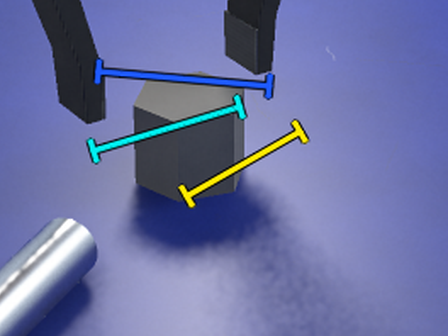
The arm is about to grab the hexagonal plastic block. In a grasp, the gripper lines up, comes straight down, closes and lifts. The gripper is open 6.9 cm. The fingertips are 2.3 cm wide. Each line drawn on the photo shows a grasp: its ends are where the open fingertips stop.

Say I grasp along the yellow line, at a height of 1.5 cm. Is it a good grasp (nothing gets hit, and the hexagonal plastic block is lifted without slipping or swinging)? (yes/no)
no
